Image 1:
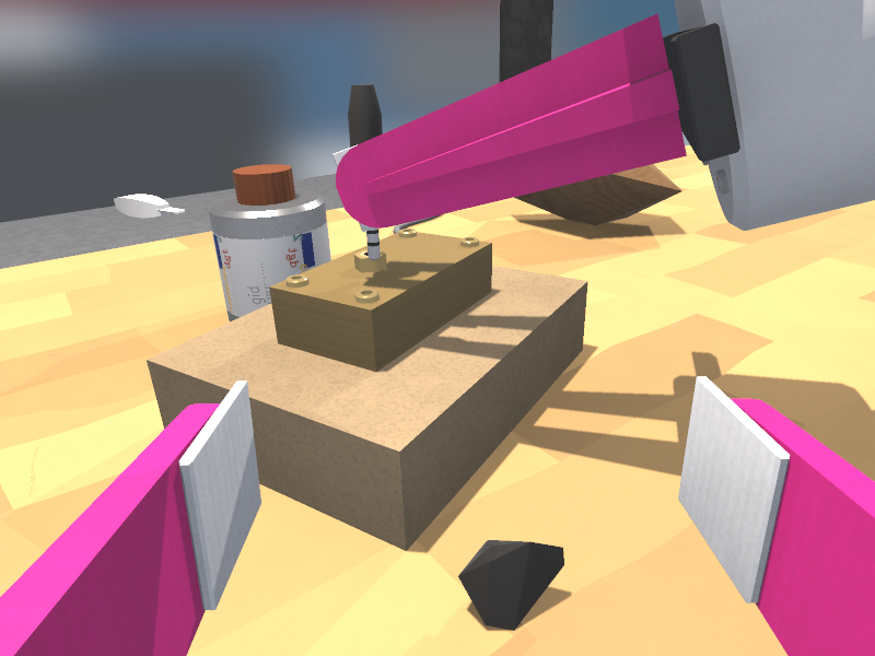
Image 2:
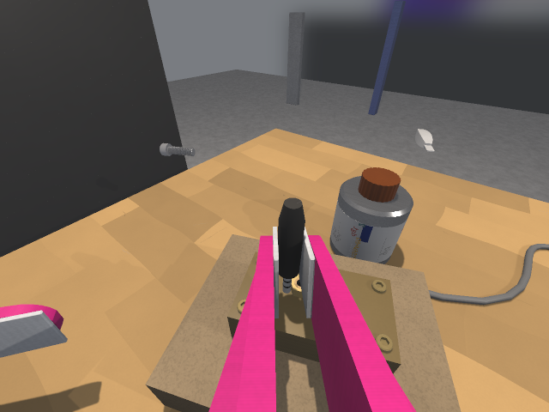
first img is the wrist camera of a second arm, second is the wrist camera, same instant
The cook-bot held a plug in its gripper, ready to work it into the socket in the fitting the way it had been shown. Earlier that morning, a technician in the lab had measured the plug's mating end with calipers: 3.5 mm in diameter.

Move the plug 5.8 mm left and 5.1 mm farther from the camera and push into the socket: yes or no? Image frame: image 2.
No. That move goes the wrong way. Move the plug 5.8 mm right and 5.1 mm farther from the camera. Then push it straight in.
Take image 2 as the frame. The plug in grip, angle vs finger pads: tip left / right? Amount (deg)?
0.6° left
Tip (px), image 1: [374, 258]
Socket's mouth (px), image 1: [369, 253]
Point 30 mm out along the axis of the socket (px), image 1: [361, 149]
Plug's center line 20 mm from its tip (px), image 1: [369, 188]
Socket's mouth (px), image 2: [300, 283]
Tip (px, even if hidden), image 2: [286, 290]
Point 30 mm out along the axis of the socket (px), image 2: [306, 233]
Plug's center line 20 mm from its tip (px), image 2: [288, 259]
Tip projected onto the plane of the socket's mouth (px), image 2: [286, 291]
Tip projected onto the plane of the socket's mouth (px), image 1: [374, 261]
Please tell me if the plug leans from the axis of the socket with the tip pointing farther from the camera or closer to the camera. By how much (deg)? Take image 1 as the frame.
0.2° closer
